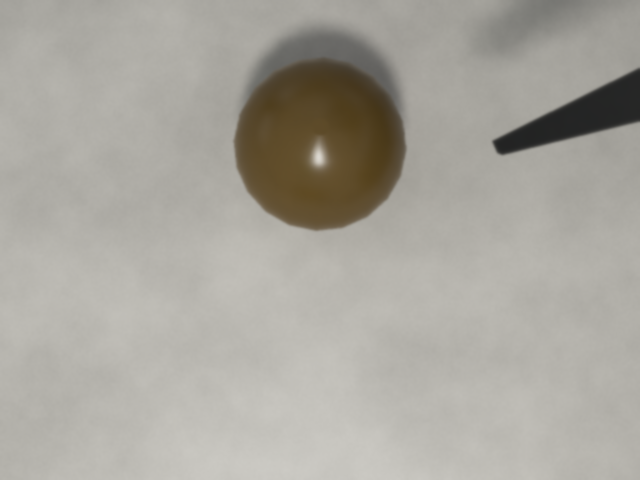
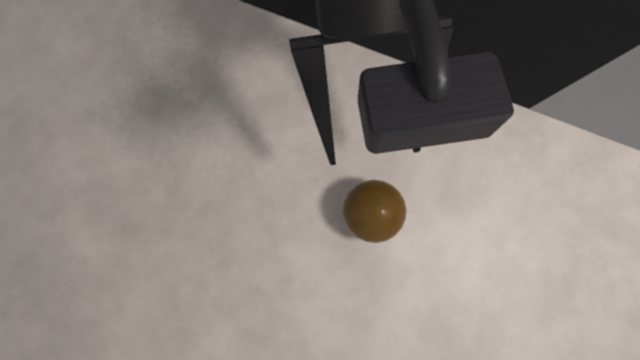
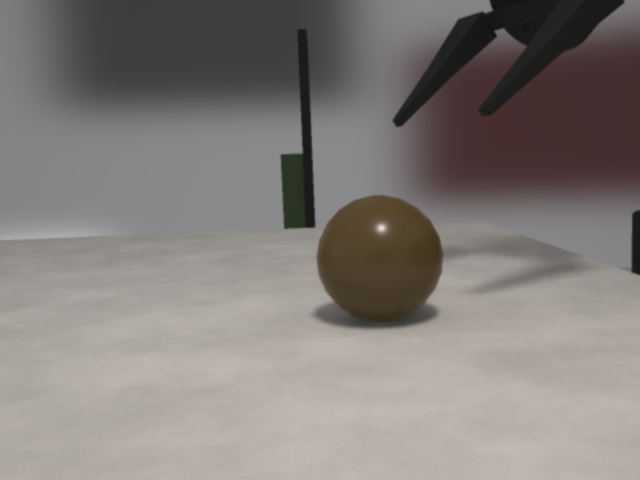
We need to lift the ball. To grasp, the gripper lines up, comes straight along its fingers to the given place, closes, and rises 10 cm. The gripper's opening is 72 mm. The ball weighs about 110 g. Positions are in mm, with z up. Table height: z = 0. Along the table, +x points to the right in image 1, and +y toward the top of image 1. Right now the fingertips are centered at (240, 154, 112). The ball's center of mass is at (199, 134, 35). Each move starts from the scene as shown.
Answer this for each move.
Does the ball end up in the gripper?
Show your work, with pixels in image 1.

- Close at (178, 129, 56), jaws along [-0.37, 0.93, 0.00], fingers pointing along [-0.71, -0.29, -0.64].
Open fingertips: (230, 63) and (300, 236)
Their height above the table: 56 mm
Way in: clear.
The fingers overlap it by 25 mm from their tips.
They meet a corner or a slope.
That's too steep for friction to hold.
Answer: No.

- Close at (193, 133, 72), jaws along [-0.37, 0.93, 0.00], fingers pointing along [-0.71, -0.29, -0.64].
Open fingertips: (266, 39) and (339, 220)
Their height above the table: 72 mm
Way in: clear.
Between the pads: nothing. They close 1 mm to the side of it.
Answer: No.
